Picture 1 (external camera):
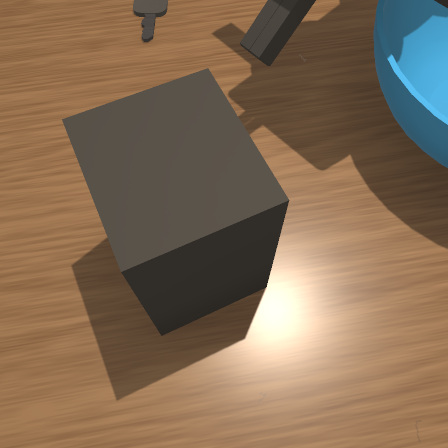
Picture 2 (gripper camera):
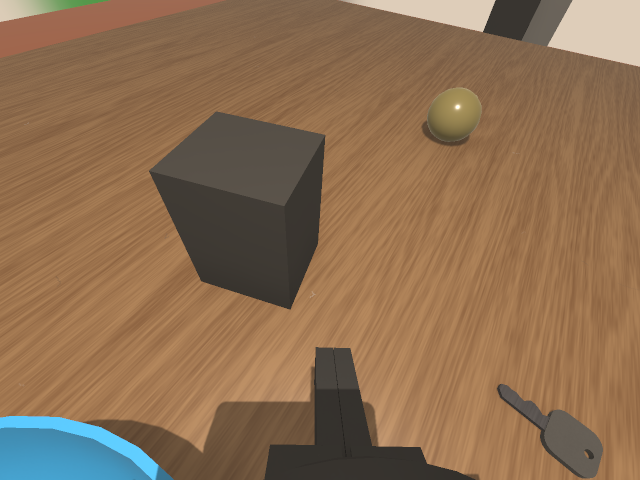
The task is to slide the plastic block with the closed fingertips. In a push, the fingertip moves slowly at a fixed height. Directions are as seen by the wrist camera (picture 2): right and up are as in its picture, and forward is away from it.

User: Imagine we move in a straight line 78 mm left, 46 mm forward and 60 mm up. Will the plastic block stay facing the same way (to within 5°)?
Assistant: No.

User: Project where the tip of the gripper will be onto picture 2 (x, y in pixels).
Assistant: [183, 216]
